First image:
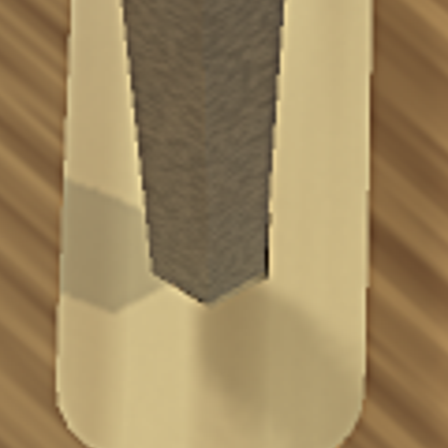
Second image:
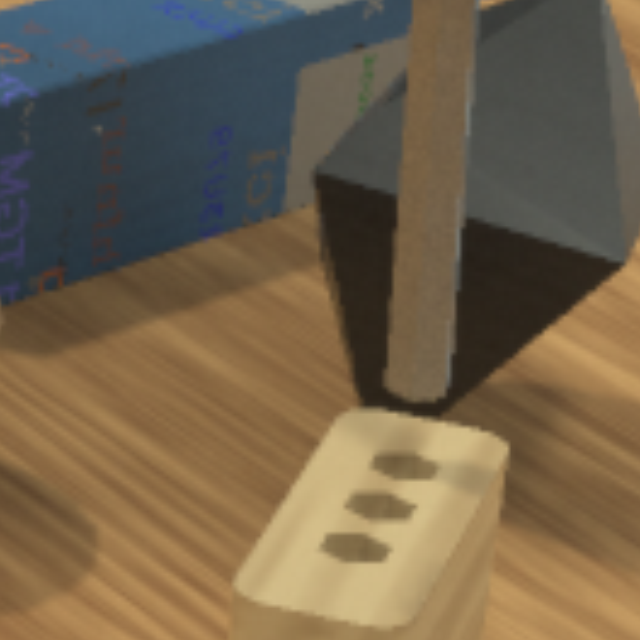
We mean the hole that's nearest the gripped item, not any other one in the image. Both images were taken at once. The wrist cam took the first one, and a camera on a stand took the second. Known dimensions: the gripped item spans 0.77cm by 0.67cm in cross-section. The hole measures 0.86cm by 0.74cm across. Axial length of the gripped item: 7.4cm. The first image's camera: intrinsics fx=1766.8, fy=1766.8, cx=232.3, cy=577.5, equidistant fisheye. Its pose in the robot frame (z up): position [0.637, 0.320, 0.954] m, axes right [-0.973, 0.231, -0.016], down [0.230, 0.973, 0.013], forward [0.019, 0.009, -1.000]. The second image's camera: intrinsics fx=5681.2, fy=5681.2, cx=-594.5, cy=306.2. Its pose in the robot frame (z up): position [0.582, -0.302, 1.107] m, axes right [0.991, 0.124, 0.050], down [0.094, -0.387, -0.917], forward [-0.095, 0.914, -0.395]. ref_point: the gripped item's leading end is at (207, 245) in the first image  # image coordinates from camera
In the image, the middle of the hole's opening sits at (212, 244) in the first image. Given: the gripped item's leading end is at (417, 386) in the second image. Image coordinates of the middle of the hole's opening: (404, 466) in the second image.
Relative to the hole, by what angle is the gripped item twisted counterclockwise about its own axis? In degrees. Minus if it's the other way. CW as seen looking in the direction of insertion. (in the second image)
3
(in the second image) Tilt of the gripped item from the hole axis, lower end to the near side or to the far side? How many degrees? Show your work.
If it were straight, the gripped item would be seen about 67° from end-on
It's seen about 57° from end-on
Its upper end leans 67 - 57 = 10° to the near side, so its lower end points to the far side
Final answer: 10° to the far side
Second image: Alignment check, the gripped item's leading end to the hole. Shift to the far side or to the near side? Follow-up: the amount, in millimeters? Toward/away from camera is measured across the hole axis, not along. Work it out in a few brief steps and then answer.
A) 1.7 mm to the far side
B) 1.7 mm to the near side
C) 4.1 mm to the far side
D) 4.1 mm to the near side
Lower end at (417, 386), hole at (404, 466)
Gap along the axis ≈ 9.3 mm
Pushed straight in, it lands at (407, 460)
Its miss has a component of 6.0 px to the far side
Scale that way ≈ 3.54 px/mm
Offset = 6.0 / 3.54 = 1.7 mm
Final answer: B
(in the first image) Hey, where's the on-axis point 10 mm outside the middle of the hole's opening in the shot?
(207, 215)
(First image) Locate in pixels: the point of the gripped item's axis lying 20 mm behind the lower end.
(205, 110)
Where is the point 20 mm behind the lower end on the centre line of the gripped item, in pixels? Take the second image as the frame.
(428, 237)
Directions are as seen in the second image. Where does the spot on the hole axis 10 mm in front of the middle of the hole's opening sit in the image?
(415, 386)
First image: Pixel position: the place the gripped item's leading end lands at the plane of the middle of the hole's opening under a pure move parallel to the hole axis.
(211, 269)
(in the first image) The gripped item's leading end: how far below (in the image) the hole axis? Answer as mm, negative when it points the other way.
1.7
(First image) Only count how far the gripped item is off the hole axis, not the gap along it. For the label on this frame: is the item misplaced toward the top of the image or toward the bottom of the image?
Bottom
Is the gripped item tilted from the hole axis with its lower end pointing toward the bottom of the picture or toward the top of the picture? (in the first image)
down
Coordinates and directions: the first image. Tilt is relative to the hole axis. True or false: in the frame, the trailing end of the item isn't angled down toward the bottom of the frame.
True
